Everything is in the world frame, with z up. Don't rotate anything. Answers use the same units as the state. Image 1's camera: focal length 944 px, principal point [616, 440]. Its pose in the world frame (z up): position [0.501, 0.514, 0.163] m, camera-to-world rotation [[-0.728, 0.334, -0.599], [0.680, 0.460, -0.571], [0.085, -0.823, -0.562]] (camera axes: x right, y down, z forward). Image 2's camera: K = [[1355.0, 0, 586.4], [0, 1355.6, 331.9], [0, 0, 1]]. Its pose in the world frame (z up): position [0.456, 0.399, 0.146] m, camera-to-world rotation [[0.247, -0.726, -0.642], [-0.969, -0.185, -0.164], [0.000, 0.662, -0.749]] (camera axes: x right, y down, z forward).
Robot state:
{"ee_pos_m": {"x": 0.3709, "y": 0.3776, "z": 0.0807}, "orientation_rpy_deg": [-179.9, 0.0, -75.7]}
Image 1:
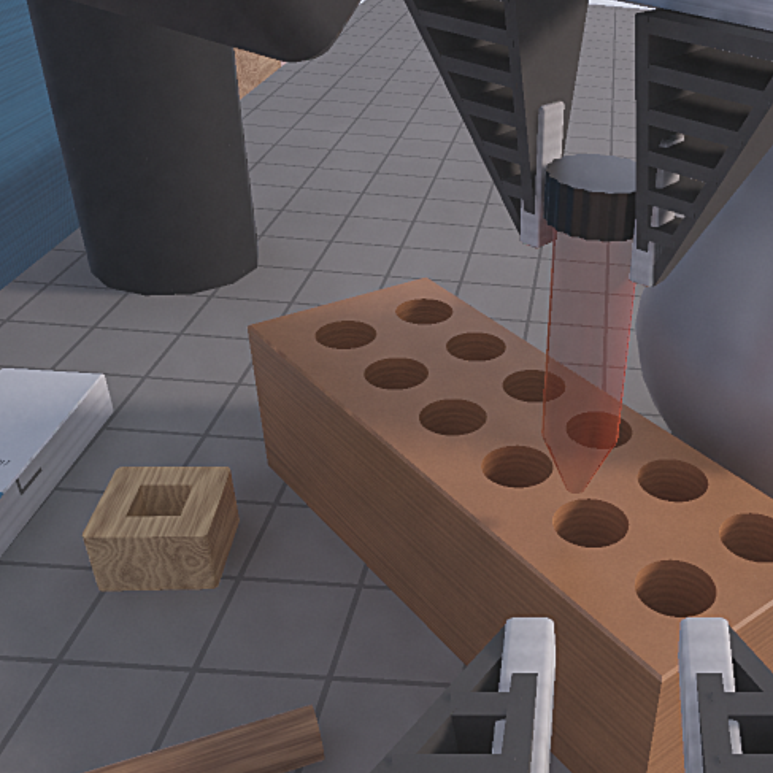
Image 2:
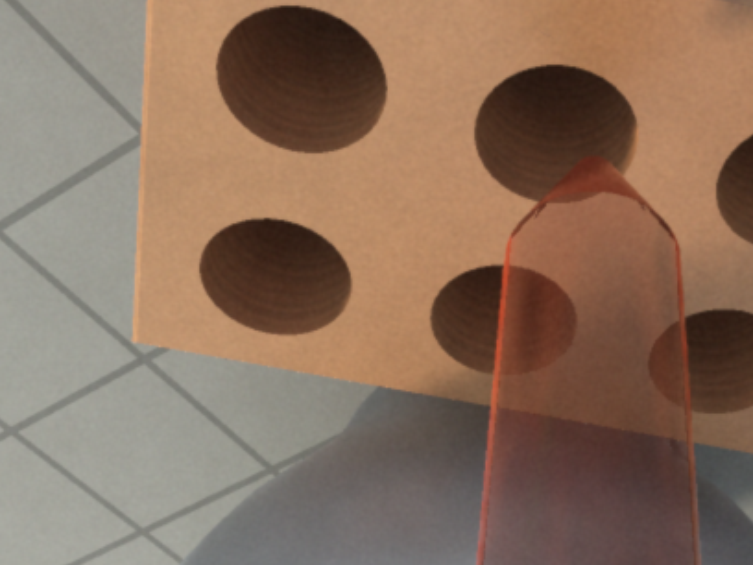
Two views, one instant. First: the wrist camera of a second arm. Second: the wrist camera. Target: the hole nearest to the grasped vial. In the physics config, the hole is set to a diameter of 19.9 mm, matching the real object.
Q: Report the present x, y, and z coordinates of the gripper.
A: {"x": 0.3709, "y": 0.3776, "z": 0.0807}

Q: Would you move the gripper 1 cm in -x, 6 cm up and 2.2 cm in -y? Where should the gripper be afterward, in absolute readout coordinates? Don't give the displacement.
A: {"x": 0.3609, "y": 0.3556, "z": 0.1407}

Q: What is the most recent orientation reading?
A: [-179.9, 0.0, -75.7]
